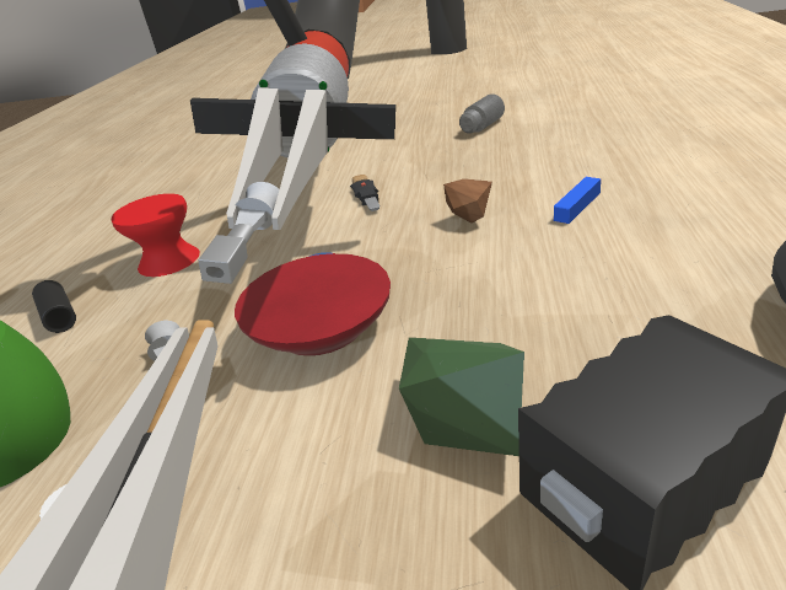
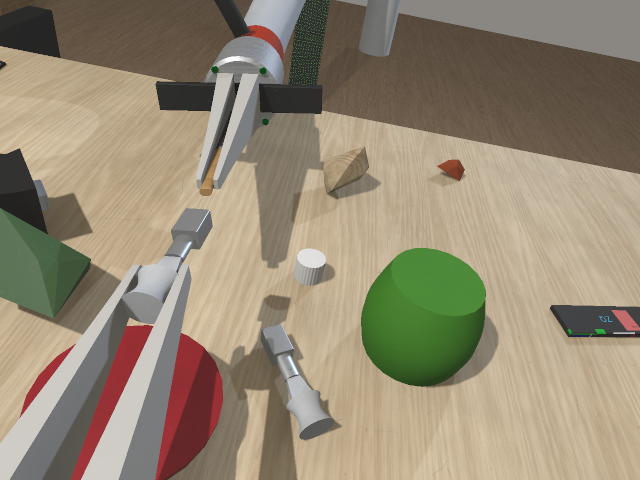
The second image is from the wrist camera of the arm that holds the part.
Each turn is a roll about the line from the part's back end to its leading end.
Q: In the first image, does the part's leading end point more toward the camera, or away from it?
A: Toward

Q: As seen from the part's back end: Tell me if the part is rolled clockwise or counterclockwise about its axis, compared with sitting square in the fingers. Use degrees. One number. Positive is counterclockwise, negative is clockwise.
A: 0

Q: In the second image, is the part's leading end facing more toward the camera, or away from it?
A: Away
